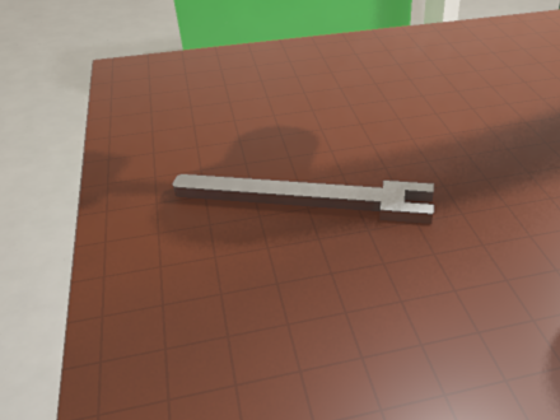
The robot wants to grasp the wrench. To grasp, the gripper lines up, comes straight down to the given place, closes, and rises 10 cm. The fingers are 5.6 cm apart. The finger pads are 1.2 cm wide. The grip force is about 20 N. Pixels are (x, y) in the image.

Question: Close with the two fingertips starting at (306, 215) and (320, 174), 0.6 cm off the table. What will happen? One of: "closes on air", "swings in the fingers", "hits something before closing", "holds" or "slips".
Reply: holds
